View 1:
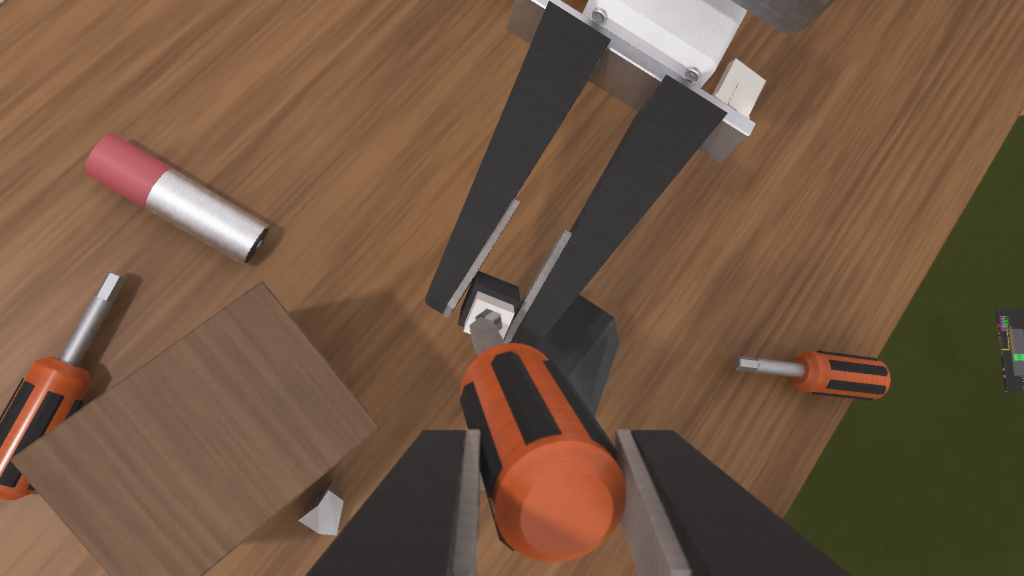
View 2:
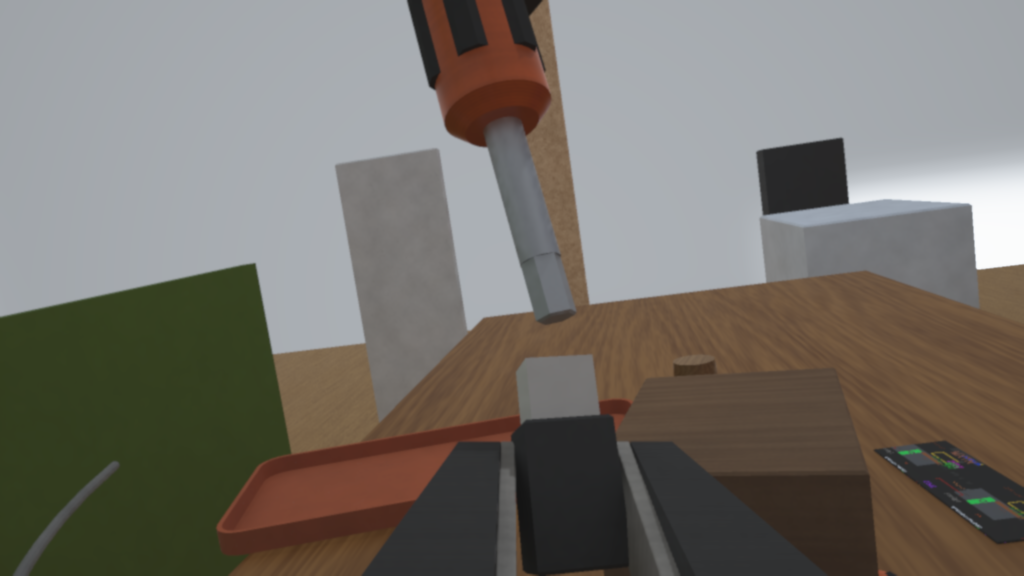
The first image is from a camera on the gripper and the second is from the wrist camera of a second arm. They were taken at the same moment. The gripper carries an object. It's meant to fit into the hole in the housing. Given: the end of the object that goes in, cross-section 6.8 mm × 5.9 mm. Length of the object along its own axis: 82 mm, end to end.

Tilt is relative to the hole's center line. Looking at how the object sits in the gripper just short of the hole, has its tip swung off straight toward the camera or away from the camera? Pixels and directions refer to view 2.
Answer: Its tip has swung 3° away from the camera.
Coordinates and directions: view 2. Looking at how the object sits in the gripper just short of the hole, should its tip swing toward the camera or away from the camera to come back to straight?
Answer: Its tip should swing 3° toward the camera.
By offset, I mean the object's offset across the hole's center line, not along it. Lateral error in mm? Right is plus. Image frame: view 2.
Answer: 1.4 mm
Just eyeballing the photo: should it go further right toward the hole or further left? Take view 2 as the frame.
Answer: It should go further left.
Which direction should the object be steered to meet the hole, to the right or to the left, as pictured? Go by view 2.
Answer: It should be steered to the left.
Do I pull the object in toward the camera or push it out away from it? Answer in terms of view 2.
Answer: Pull it in toward the camera, 0.8 mm.
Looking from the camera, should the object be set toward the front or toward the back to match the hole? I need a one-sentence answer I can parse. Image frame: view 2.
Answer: It should be set toward the front.
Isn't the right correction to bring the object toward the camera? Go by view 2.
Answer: Yes
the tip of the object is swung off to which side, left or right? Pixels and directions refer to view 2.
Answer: right
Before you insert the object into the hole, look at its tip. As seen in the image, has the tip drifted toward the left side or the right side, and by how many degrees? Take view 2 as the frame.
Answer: The right side, 9 degrees
